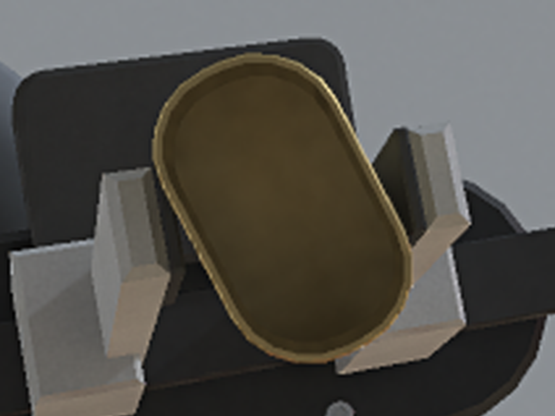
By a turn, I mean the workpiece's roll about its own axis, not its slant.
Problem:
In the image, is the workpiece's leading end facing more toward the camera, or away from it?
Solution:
toward
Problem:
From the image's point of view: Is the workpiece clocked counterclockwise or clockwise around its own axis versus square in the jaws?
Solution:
counterclockwise
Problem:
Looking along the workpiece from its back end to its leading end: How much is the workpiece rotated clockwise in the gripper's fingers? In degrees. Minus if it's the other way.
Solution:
+18
